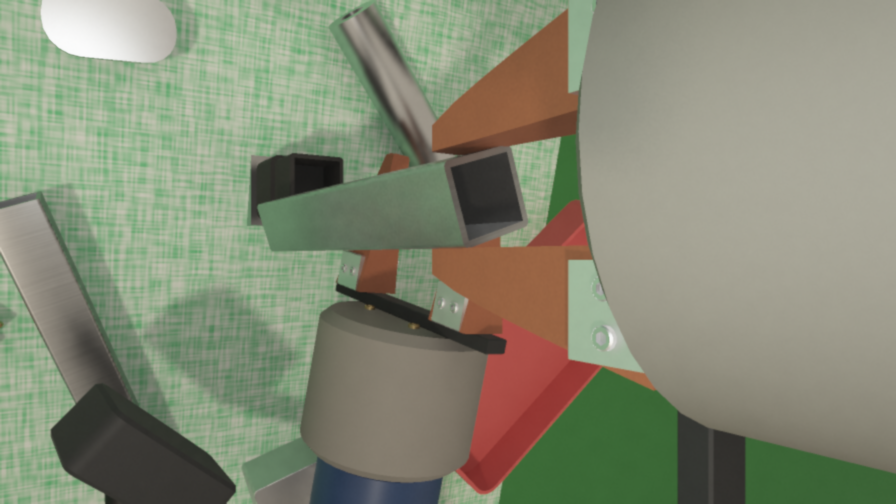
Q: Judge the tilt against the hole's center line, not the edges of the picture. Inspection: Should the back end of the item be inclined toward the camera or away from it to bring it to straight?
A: The back end should be inclined 2° toward the camera.
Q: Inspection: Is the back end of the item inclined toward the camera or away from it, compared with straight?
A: The back end is inclined 2° away from the camera.
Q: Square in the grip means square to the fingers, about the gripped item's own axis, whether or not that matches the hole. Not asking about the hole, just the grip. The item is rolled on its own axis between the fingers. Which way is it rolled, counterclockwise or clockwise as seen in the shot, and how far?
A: Counterclockwise, 17°
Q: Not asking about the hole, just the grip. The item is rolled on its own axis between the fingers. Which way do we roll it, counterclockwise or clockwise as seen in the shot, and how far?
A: Clockwise, 17°
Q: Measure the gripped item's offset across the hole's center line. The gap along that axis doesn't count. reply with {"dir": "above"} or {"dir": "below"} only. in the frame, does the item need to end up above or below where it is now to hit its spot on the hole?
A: {"dir": "above"}
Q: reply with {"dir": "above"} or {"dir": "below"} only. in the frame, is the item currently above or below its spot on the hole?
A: {"dir": "below"}
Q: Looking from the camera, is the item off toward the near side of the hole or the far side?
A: Near side
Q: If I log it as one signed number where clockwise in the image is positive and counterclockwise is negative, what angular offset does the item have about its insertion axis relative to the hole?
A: -17°
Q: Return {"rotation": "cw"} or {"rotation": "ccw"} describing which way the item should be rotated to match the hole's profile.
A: {"rotation": "cw"}
